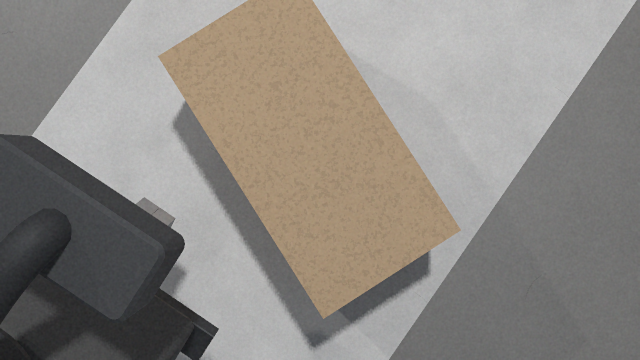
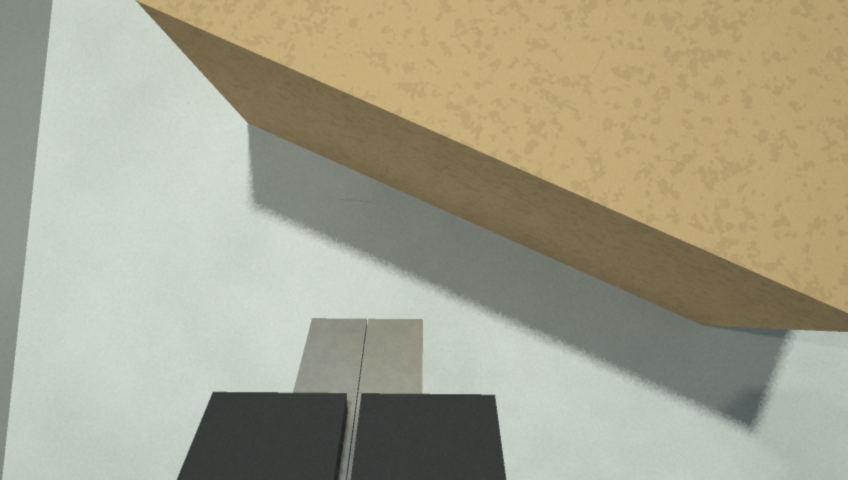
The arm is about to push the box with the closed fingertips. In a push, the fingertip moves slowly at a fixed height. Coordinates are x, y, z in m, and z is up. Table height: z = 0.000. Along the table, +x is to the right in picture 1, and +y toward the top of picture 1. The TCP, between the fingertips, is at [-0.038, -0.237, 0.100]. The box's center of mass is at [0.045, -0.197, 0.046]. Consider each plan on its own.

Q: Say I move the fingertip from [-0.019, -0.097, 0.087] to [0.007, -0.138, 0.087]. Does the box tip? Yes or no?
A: No

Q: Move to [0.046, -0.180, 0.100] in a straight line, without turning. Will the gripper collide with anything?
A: No

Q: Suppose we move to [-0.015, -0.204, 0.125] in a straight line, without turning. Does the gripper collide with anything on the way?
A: No.

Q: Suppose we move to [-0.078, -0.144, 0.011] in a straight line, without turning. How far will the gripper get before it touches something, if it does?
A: All the way
